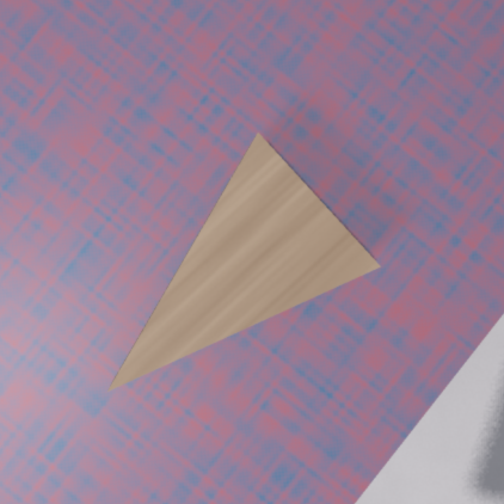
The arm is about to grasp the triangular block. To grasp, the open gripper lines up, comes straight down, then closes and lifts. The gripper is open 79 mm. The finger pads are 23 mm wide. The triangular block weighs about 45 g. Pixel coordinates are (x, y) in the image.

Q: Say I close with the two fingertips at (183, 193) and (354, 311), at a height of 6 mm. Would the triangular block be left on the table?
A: No
